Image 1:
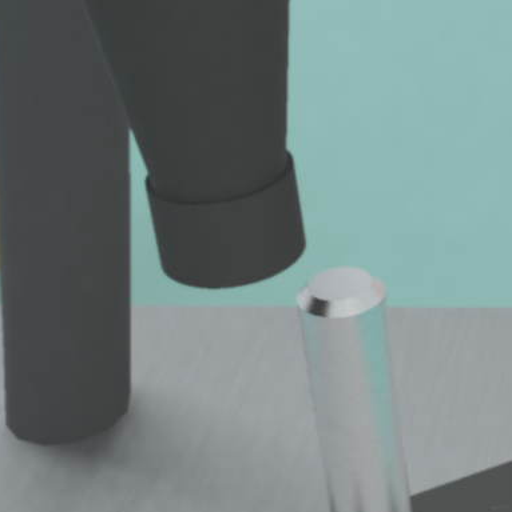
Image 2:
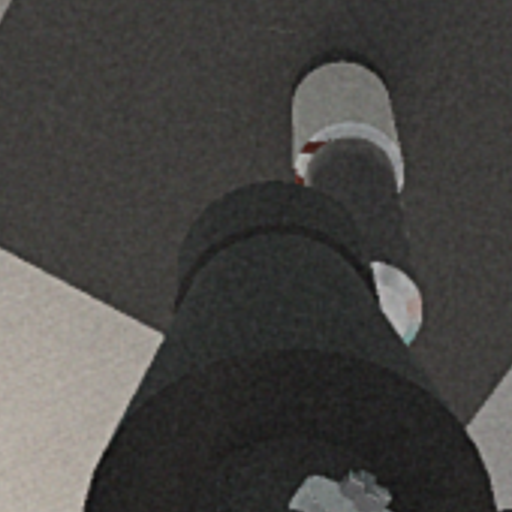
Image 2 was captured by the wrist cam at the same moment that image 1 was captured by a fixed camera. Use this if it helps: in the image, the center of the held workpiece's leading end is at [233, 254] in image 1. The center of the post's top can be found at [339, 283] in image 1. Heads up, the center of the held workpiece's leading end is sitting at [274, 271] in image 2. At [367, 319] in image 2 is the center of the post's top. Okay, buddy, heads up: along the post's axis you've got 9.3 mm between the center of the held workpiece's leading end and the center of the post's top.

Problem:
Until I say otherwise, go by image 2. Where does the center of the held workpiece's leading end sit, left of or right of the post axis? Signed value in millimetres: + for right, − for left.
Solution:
-11.1
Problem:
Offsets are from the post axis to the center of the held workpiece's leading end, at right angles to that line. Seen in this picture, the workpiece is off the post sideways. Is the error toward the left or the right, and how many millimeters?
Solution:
Toward the left, 11.1 mm
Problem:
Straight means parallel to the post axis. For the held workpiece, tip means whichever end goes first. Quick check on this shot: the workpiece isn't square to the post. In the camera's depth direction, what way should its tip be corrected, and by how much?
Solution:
Toward the camera, 2°
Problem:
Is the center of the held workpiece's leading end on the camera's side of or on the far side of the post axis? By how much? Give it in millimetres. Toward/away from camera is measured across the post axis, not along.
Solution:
Camera's side, 11.7 mm
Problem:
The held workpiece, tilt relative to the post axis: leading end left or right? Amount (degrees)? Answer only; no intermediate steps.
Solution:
Left, 1 degree
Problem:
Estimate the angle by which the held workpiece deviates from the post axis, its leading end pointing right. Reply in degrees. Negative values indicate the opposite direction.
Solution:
-1
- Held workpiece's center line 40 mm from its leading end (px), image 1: [191, 15]
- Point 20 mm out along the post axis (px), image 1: [324, 174]
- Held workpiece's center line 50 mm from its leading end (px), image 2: [287, 479]
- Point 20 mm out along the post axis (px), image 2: [376, 393]
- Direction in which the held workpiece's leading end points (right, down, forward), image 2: [-0.05, -0.39, 0.92]
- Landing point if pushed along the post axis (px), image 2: [274, 241]
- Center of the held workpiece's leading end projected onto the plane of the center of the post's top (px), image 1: [242, 303]
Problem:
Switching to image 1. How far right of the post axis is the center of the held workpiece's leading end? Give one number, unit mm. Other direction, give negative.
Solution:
-16.1
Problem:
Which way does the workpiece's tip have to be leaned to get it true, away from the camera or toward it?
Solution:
Away
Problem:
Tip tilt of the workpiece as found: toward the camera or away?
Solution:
As found, the tip is tilted 2° toward the camera.
